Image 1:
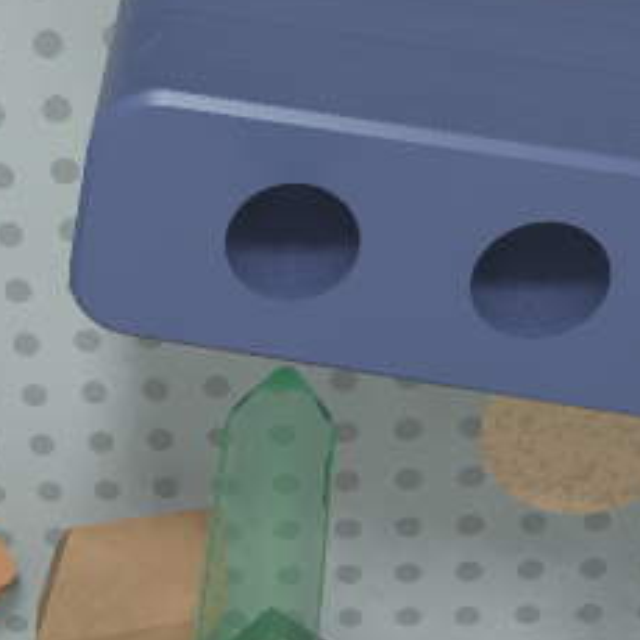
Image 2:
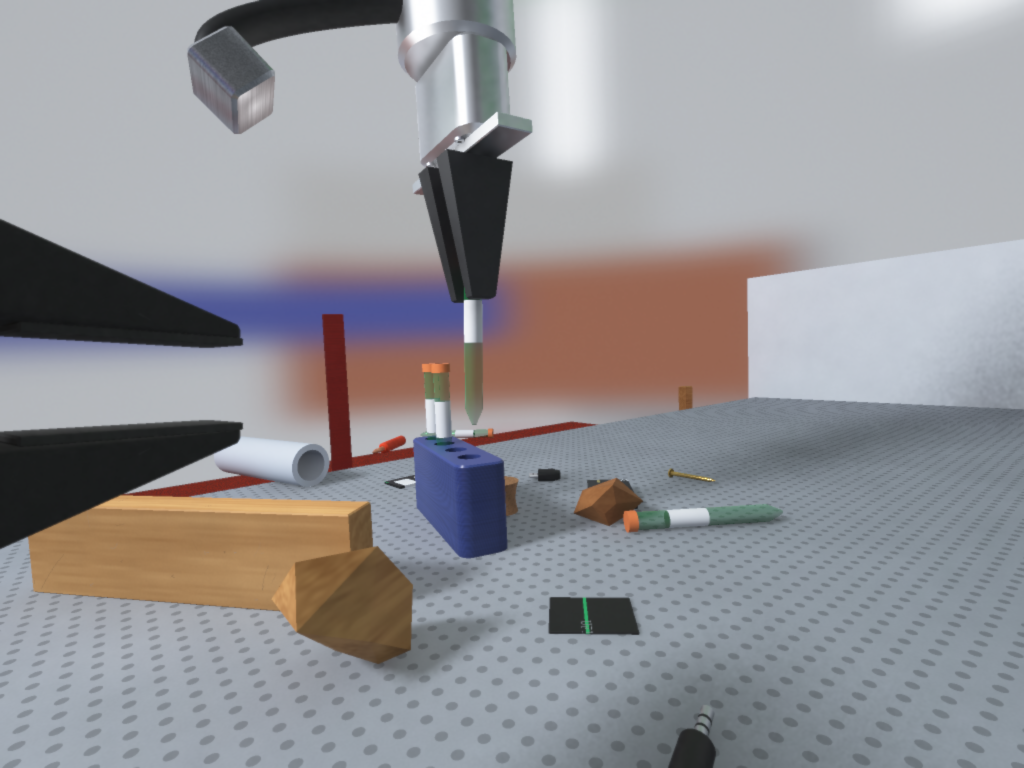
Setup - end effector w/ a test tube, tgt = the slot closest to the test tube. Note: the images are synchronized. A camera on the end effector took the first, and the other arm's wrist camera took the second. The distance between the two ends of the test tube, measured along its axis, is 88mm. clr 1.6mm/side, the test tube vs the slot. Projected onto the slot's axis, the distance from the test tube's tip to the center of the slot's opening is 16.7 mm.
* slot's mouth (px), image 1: (292, 243)
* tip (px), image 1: (286, 376)
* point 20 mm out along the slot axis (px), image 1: (286, 359)
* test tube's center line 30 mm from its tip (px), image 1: (260, 595)
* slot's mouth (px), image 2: (469, 456)
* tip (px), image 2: (474, 424)
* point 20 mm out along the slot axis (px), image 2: (467, 419)
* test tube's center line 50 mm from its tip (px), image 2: (473, 330)
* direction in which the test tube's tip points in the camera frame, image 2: [0.00, 1.00, 0.09]
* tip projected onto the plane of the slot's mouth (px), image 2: (475, 455)
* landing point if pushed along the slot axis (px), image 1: (290, 279)
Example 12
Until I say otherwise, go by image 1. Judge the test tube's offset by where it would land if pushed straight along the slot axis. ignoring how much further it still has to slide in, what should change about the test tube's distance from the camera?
make it closer
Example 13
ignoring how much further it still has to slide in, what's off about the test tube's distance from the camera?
it's too far
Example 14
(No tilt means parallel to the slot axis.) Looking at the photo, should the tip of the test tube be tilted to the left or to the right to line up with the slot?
To the left.
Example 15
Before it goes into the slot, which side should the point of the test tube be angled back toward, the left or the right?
It should be angled back toward the left.
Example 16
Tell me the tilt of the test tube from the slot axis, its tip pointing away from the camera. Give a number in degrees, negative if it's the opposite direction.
-1.1
